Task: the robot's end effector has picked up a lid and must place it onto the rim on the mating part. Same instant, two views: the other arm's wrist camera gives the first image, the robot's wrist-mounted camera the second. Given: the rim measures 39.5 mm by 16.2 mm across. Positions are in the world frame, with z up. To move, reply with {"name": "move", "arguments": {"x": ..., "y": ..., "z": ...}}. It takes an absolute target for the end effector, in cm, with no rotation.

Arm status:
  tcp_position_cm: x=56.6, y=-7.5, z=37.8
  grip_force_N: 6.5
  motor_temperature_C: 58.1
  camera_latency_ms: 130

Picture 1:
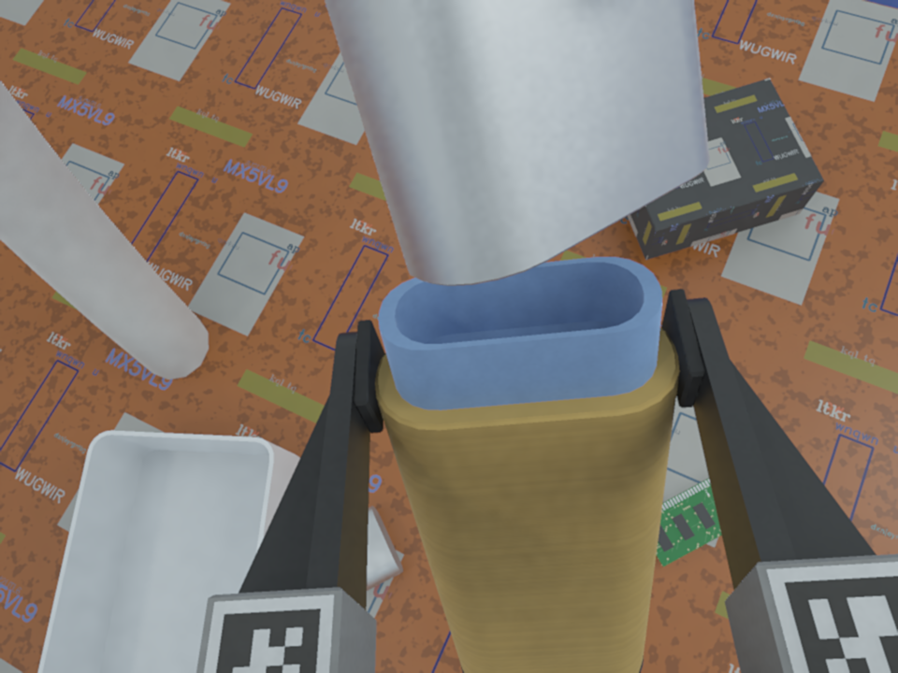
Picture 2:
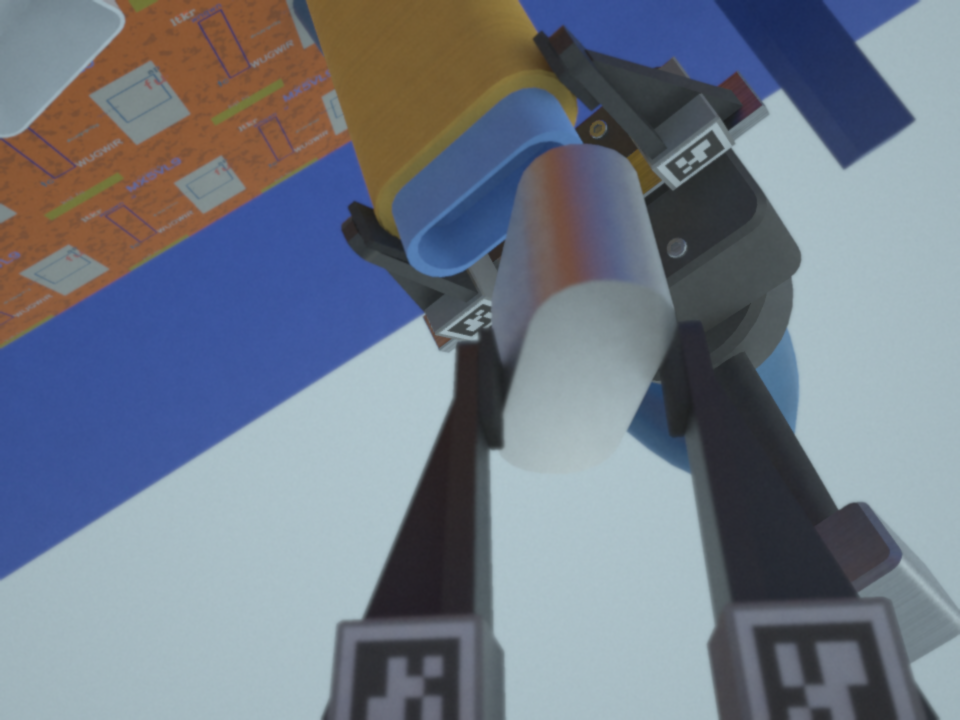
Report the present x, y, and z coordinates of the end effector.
x=56.6, y=-7.5, z=37.8
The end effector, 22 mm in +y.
{"name": "move", "arguments": {"x": 56.6, "y": -5.3, "z": 37.8}}
